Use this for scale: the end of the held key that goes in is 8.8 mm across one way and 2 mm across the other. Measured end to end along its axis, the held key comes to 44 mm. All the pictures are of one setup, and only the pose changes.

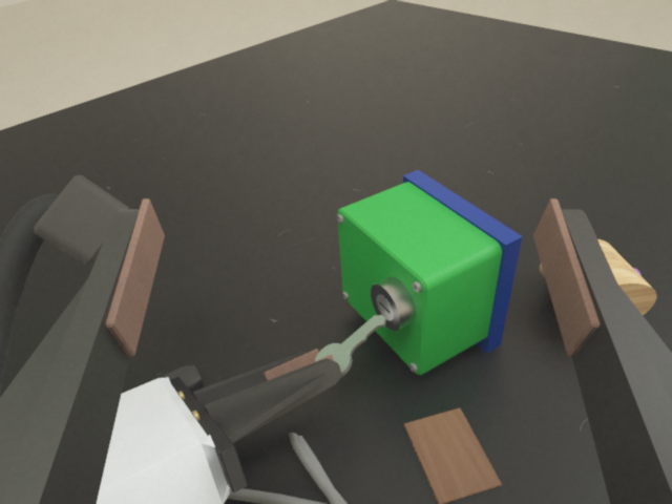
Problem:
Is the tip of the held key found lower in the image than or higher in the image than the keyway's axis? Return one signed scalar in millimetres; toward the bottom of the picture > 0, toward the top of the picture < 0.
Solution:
4.4

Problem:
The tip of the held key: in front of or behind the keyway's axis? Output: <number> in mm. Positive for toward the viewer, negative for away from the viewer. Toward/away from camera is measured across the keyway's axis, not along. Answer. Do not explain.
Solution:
-5.2
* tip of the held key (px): [384, 317]
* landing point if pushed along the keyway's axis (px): [385, 317]

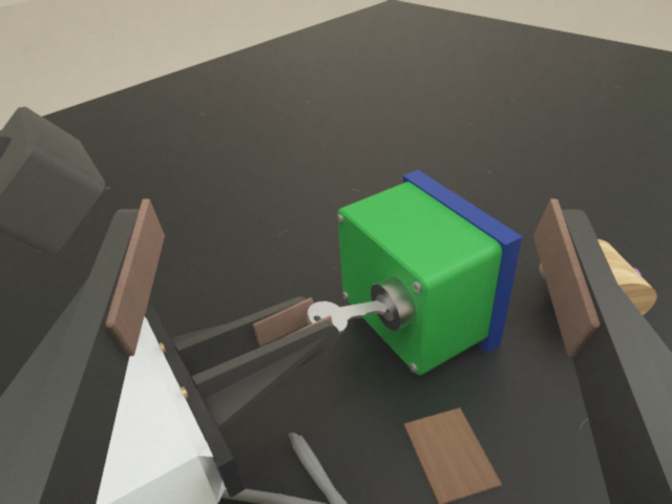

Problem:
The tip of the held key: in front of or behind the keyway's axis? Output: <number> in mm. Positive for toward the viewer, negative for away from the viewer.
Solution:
1.9
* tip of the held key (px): [385, 307]
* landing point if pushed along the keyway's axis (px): [386, 307]

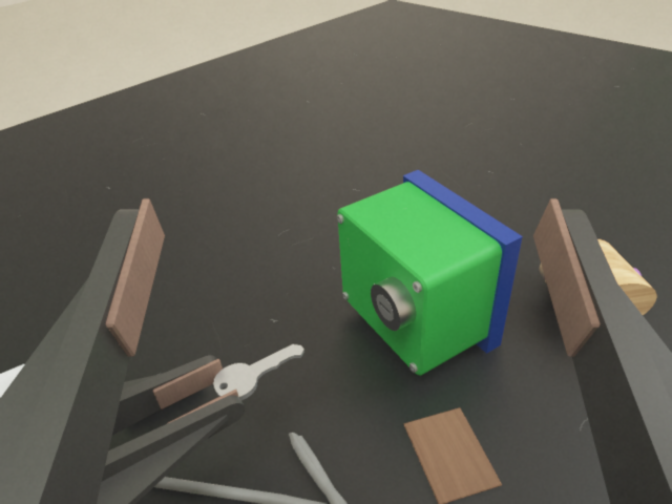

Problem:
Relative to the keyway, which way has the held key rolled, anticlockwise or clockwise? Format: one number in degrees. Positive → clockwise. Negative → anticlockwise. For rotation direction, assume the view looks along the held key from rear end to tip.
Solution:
0

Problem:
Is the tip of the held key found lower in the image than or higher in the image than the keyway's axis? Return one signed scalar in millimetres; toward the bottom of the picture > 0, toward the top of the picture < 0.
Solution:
0.0

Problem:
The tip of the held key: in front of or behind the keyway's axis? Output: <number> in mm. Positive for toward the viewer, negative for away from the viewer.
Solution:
0.0
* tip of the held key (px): [302, 348]
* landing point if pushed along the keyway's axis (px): [384, 307]

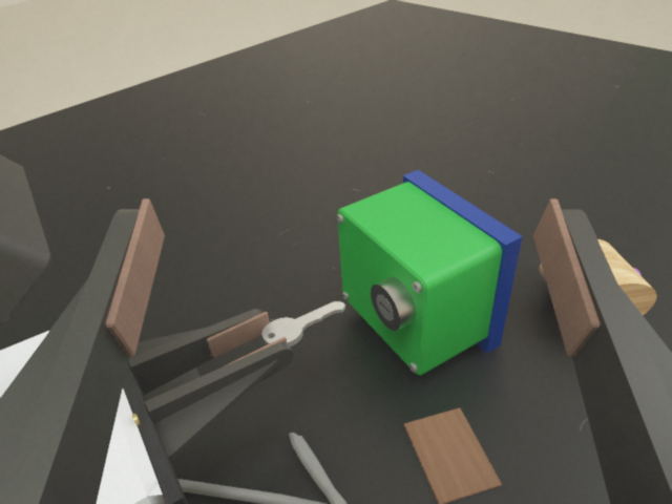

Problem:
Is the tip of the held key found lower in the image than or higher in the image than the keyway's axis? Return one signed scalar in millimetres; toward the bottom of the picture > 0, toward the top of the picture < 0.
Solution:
-10.3

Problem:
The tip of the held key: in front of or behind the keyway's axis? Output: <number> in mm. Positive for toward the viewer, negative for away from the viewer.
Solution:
-2.9
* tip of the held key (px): [343, 305]
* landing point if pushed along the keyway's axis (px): [373, 290]

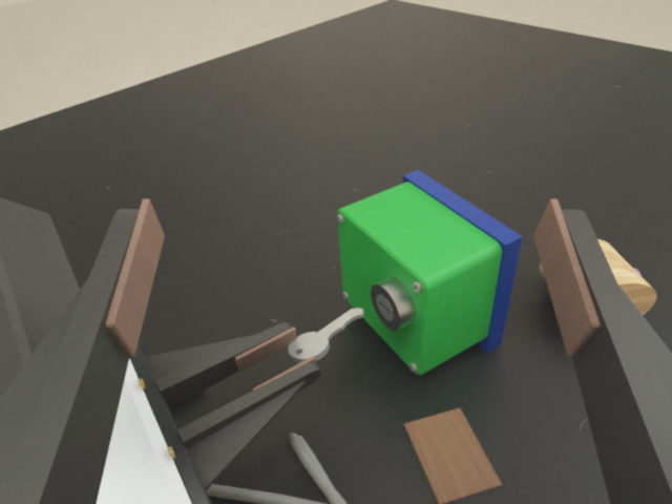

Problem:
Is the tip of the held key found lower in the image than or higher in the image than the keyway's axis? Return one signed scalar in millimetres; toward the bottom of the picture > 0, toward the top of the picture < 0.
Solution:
-4.0

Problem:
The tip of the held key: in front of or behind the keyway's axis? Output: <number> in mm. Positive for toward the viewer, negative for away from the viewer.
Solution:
-1.0
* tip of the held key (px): [361, 310]
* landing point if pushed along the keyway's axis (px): [380, 301]

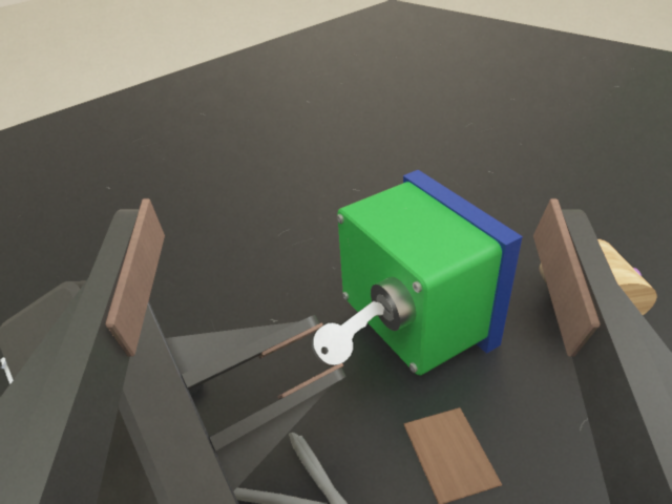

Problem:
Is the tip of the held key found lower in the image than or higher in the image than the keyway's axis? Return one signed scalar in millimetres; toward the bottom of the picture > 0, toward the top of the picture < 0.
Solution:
-1.4

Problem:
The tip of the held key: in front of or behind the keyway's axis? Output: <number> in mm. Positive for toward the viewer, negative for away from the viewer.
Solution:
2.7
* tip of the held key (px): [381, 306]
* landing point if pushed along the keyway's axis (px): [385, 304]

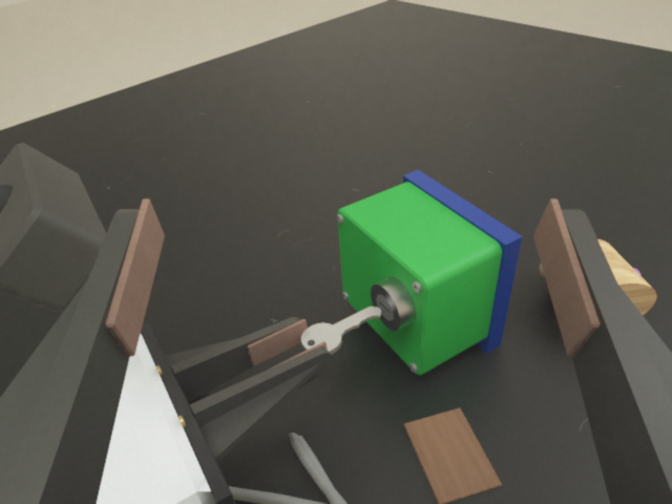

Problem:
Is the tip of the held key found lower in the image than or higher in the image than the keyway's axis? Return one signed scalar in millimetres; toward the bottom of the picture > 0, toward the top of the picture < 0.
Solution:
0.1

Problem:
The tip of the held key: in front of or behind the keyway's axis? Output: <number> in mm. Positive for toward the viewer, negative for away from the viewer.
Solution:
0.0
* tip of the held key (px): [379, 310]
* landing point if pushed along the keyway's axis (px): [384, 307]

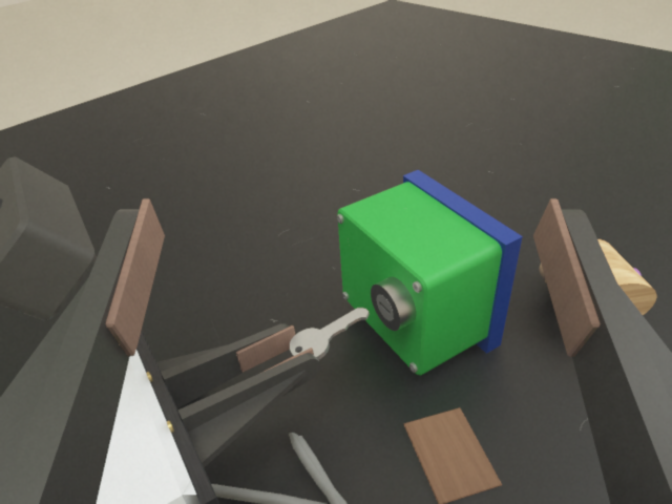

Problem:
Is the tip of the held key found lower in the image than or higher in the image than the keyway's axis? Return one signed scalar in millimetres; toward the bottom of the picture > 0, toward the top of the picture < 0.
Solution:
-2.3

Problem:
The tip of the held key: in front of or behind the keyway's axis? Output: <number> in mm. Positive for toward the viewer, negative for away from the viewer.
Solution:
-3.6
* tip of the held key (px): [367, 311]
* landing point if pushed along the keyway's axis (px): [380, 304]
